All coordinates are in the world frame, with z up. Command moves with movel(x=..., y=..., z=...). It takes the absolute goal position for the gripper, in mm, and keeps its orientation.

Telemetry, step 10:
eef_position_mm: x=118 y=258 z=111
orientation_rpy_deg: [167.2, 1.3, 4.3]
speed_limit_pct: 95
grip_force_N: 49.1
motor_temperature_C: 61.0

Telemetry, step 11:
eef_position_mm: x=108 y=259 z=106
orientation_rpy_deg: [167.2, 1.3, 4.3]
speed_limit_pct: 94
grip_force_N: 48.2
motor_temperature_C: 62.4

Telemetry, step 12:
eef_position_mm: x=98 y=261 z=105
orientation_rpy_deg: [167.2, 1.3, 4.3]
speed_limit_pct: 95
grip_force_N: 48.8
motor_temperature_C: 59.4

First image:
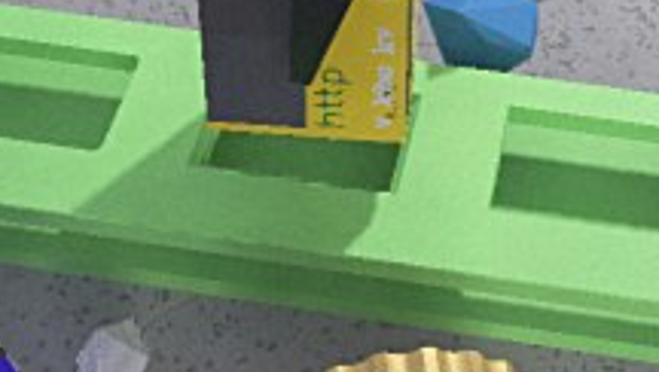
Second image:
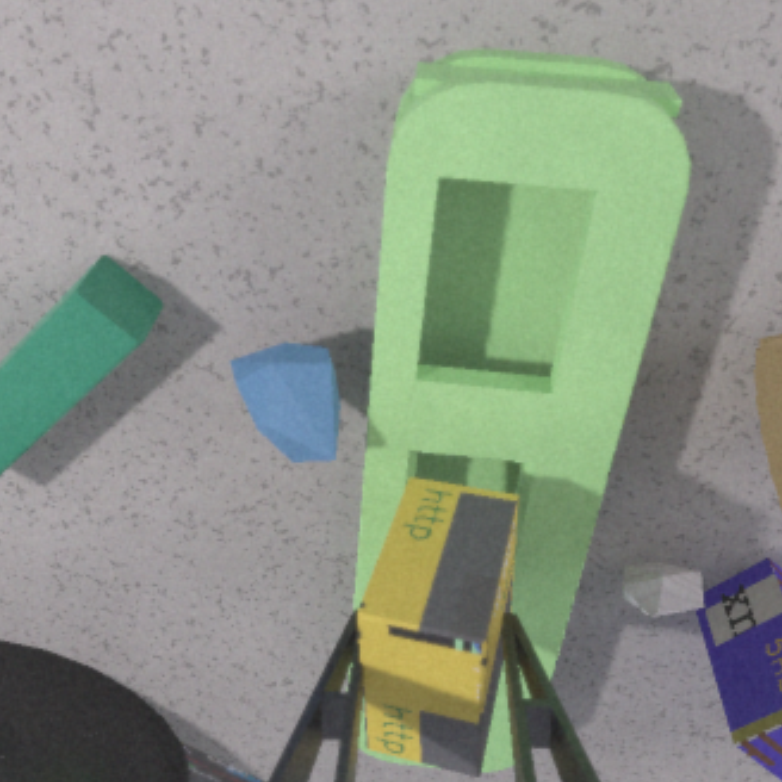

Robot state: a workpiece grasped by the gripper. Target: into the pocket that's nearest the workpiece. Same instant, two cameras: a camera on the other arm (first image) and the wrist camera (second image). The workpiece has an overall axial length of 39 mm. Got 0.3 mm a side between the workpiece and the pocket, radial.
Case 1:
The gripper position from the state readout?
x=98 y=261 z=105
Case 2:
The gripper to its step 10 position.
movel(x=118, y=258, z=111)
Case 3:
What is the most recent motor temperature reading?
59.4 C
